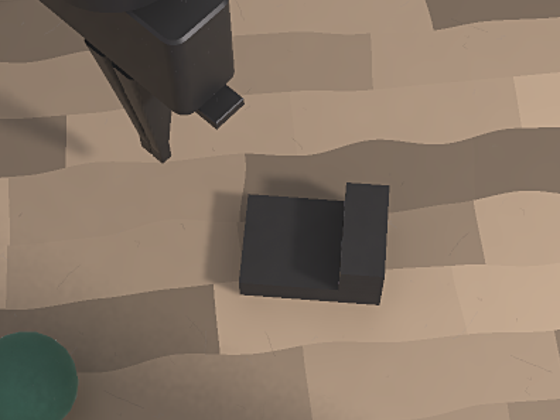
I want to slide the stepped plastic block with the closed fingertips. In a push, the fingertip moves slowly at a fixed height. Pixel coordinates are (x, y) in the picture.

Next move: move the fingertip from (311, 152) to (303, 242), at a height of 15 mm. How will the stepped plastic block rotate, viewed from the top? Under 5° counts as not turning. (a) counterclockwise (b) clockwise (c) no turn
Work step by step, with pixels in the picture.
In the picture, it goes mostly down.
The center of mass is at (327, 246).
The push's line passes left of the center of mass.
Pushing down, left of the center of mass, turns it counterclockwise.
Answer: a
